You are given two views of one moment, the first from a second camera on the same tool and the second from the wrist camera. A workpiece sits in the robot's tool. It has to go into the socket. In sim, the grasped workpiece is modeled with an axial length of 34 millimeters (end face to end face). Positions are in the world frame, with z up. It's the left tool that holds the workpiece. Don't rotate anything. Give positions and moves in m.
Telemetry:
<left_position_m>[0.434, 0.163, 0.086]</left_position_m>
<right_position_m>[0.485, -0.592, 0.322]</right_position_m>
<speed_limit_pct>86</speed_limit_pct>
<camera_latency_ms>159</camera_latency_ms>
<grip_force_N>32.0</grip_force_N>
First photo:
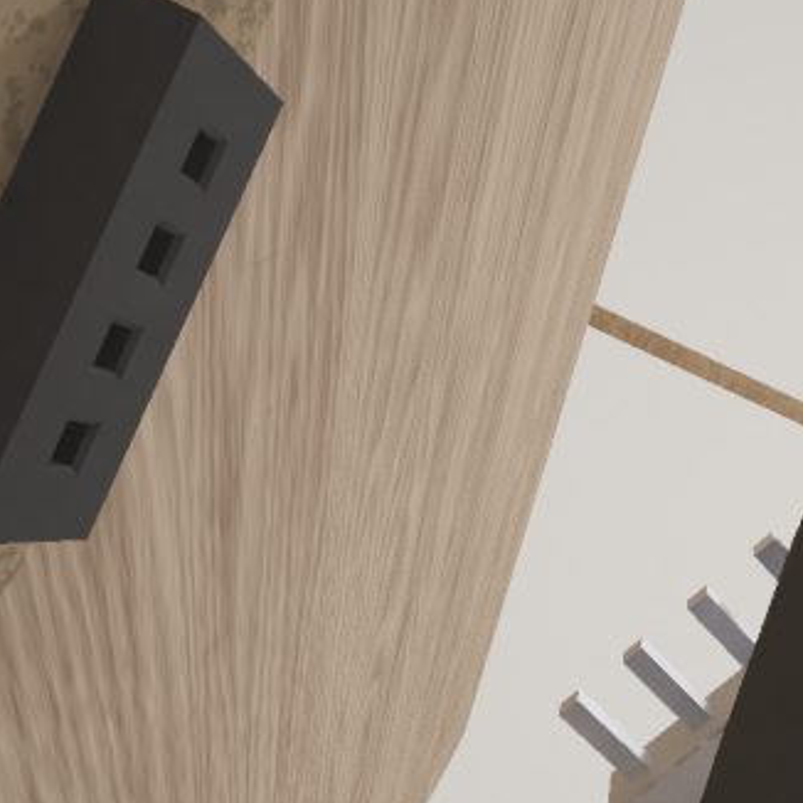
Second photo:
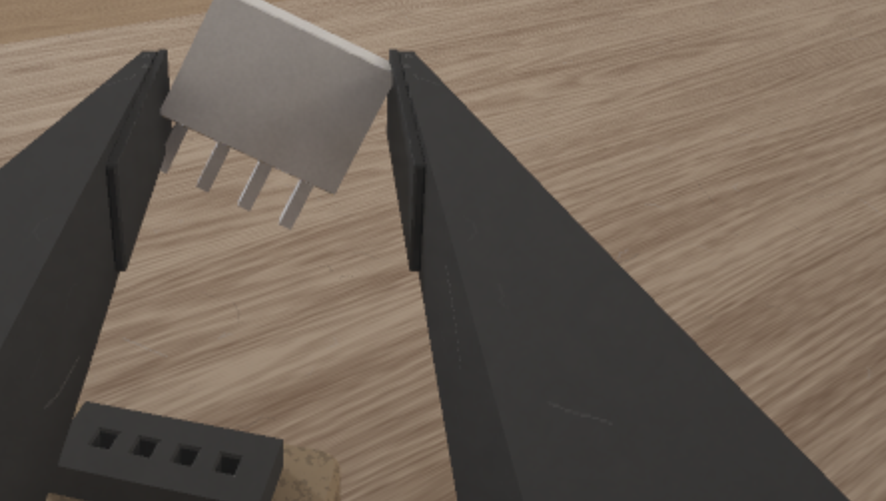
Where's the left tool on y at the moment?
0.163 m

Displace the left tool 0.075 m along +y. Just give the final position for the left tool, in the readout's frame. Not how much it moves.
[0.434, 0.238, 0.086]
